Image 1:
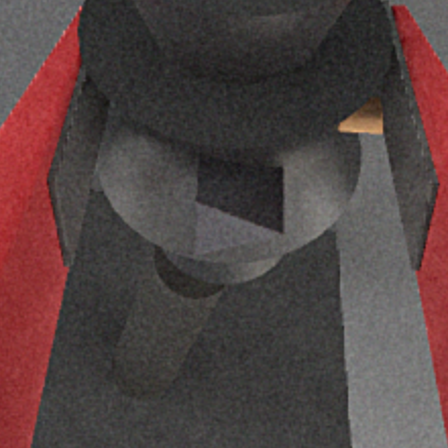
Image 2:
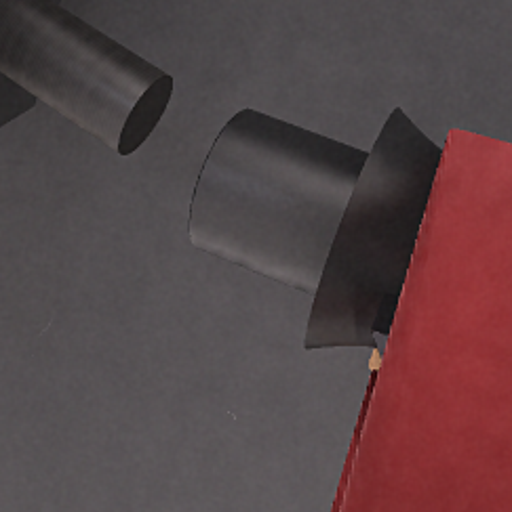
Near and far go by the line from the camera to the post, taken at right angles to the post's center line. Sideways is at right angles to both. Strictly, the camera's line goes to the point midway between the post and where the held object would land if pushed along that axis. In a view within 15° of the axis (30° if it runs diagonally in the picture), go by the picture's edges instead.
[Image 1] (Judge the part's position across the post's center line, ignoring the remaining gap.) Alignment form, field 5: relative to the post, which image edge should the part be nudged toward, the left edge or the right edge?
Left edge
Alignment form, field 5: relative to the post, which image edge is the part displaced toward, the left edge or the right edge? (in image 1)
Right edge
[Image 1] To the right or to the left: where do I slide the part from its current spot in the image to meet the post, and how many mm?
To the left, 1.7 mm
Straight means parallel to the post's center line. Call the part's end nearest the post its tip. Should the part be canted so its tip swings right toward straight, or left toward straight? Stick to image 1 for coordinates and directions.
Left
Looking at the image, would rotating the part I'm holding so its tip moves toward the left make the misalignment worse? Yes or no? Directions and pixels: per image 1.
No
